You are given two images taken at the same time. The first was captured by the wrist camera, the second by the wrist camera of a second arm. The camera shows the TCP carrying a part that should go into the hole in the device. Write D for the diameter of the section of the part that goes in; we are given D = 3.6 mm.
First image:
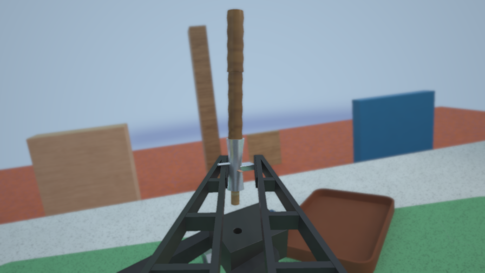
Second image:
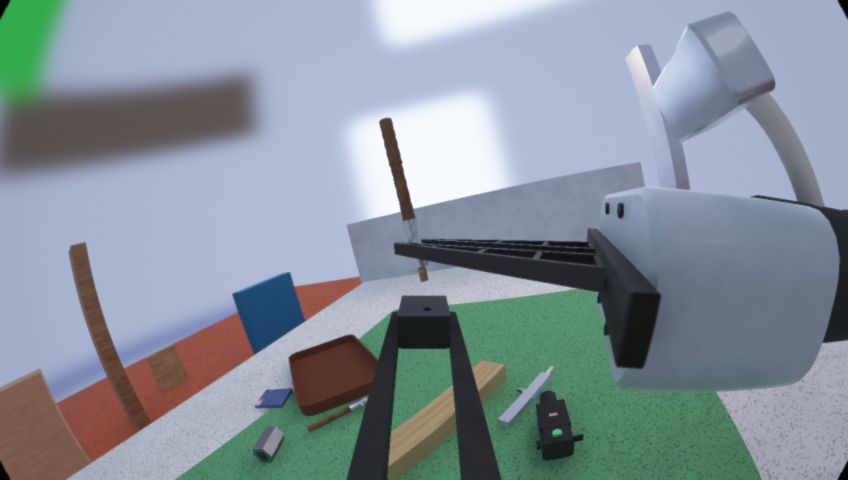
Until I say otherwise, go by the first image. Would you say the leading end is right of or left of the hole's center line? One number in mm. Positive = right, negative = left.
-0.7
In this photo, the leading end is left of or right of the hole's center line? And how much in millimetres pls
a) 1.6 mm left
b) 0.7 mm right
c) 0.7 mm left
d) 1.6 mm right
c
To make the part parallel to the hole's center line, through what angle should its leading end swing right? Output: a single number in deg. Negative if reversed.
1
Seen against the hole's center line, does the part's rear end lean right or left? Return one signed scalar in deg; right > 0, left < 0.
1
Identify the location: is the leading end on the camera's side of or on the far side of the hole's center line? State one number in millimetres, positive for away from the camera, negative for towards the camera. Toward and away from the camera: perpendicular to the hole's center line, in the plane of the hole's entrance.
1.0
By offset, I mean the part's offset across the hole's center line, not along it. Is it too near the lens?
No
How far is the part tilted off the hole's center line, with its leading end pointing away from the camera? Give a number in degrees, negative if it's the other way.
-16
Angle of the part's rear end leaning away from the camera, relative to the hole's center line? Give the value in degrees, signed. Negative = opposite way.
16
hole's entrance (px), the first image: (237, 230)
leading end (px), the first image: (235, 204)
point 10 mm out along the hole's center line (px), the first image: (237, 211)
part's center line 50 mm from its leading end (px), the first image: (235, 81)
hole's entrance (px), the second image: (427, 309)
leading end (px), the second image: (424, 281)
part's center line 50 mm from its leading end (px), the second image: (397, 171)
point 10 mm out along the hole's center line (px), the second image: (427, 288)
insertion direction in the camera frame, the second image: [0.00, 0.99, 0.13]
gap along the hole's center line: 13.3 mm
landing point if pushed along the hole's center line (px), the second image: (424, 309)
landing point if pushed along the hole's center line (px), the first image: (235, 229)
